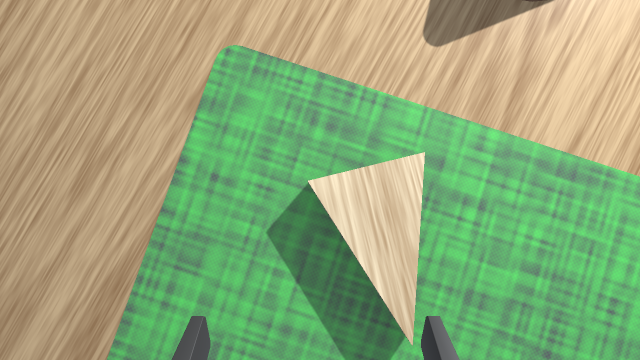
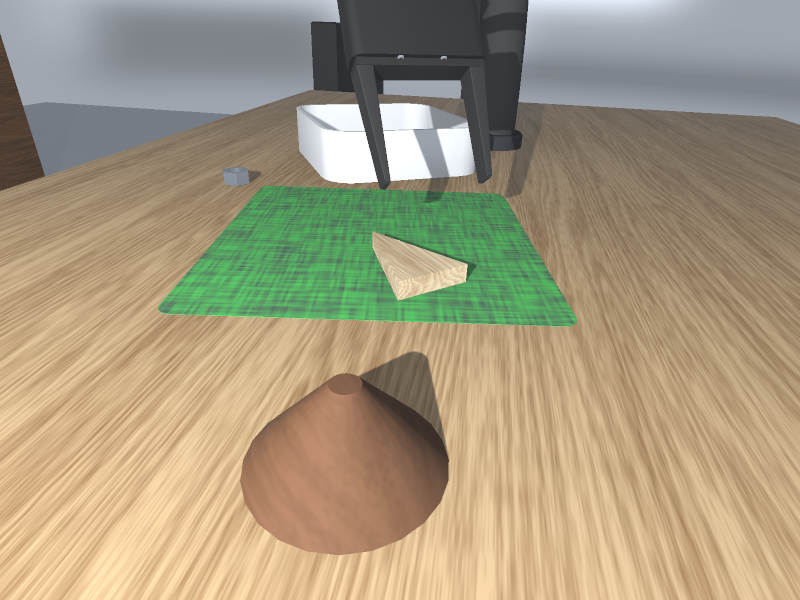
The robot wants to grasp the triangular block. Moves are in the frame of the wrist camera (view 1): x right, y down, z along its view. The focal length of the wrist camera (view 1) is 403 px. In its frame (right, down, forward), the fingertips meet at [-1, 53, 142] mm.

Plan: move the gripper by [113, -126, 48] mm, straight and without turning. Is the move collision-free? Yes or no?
Yes

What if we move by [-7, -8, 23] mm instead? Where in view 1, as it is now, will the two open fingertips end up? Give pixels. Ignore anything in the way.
[206, 289] and [392, 289]
